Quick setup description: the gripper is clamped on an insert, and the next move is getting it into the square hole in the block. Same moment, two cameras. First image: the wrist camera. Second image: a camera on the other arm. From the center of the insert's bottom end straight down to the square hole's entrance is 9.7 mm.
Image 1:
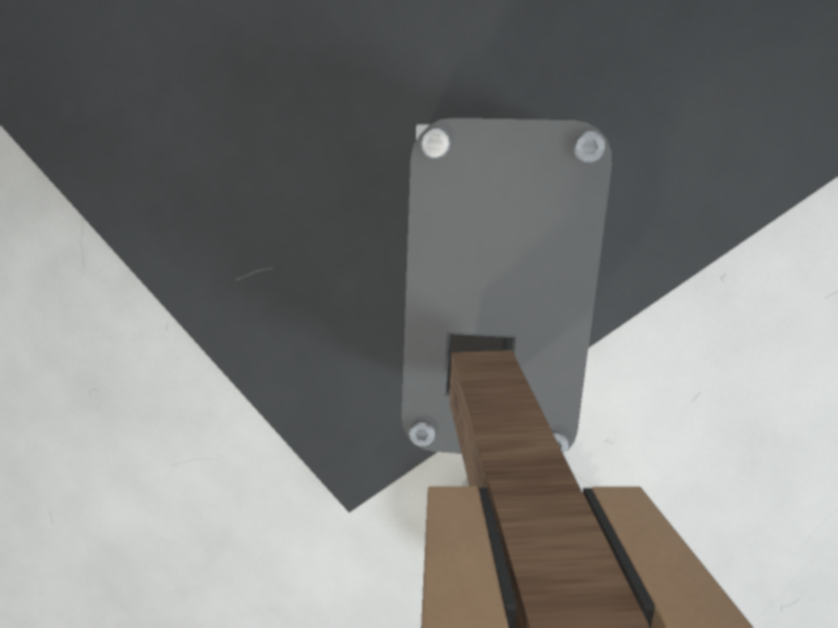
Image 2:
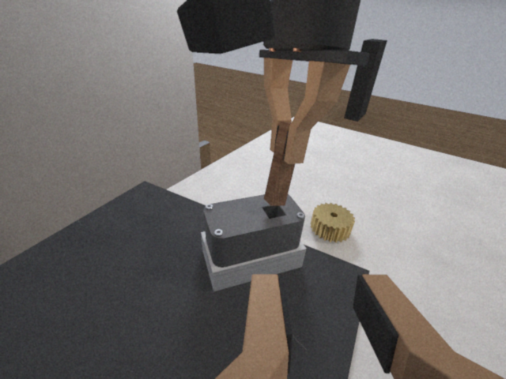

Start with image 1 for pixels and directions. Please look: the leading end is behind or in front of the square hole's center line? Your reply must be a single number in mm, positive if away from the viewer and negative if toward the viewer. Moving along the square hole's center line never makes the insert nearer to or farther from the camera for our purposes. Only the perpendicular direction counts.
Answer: -0.8
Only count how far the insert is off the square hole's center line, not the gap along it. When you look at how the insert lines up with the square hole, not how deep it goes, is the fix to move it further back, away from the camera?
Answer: Yes
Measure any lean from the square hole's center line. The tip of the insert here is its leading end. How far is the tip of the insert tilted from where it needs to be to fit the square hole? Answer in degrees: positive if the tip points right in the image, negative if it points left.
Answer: -9°
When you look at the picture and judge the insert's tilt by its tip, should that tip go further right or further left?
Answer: The tip should go further right.
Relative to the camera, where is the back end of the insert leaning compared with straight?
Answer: Away from the camera
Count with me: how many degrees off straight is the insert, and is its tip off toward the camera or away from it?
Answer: 14 degrees, toward the camera.
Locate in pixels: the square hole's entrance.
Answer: (478, 366)
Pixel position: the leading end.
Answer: (480, 377)
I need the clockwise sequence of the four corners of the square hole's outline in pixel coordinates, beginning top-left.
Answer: (448, 334), (513, 338), (508, 398), (445, 393)
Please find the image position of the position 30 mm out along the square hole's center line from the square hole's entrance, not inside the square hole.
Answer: (482, 418)
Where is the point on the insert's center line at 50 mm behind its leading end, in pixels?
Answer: (547, 569)
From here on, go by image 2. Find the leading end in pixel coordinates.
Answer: (274, 202)
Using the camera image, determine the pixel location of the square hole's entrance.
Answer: (273, 211)
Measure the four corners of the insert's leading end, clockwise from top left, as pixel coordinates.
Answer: (263, 198), (277, 198), (285, 205), (270, 205)
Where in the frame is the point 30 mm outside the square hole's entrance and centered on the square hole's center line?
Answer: (277, 181)
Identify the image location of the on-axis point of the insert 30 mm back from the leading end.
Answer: (282, 168)
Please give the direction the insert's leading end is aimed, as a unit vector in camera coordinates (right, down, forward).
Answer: [-0.18, 0.92, 0.34]
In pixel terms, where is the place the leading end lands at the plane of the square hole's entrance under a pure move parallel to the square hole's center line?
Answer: (273, 211)
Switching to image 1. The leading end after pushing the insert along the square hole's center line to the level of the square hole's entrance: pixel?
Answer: (479, 363)
